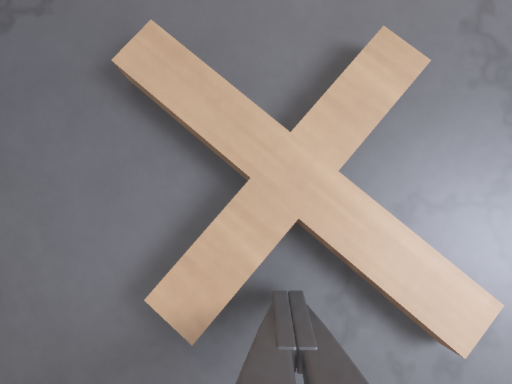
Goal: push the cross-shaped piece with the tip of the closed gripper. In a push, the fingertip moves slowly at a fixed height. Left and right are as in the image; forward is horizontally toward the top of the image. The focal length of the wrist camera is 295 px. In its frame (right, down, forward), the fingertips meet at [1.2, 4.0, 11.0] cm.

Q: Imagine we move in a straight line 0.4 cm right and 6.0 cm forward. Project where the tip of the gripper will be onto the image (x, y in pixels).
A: [294, 143]

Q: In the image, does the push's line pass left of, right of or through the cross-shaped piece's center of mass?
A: Through it

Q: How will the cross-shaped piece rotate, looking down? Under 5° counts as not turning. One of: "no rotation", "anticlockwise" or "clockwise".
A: no rotation
